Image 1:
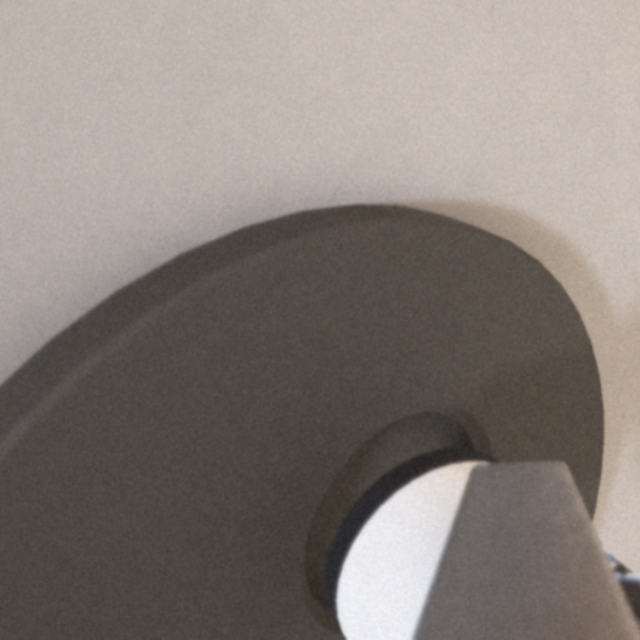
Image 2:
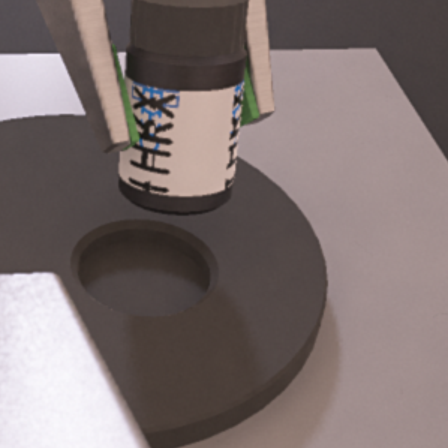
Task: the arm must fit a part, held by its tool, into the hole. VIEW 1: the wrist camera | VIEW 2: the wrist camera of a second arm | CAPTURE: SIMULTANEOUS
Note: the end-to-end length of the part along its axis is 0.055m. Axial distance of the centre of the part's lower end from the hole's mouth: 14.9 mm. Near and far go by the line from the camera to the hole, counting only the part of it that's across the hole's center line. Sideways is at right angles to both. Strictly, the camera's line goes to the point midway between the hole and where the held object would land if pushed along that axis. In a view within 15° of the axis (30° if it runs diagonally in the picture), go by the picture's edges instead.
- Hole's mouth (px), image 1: (405, 520)
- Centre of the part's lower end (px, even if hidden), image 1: (421, 541)
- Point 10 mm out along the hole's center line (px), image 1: (448, 550)
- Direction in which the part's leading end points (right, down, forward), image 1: [-0.55, -0.32, 0.77]
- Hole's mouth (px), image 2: (144, 264)
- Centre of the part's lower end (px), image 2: (174, 195)
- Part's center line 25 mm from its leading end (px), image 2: (181, 108)
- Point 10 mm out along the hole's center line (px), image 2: (146, 236)
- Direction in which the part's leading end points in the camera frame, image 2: [0.00, 0.91, 0.40]
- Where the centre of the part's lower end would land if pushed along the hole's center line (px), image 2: (169, 237)
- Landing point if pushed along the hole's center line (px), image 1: (355, 494)
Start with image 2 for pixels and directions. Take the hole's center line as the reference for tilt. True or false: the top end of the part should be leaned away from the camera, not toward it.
False
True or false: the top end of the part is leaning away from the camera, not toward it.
True
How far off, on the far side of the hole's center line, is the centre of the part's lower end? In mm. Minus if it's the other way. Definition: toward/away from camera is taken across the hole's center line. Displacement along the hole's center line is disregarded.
13.0
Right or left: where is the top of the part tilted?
left
